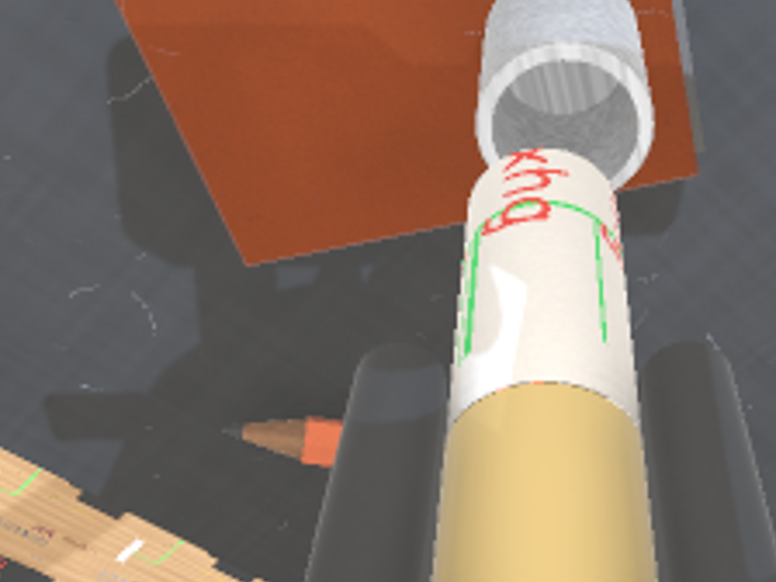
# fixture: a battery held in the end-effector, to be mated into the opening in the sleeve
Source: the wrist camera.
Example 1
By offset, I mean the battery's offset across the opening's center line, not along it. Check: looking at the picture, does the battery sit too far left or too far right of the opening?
Too far left
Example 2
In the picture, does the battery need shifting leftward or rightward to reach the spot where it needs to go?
It needs shifting rightward.
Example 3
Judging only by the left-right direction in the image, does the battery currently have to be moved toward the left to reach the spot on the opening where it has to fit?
No
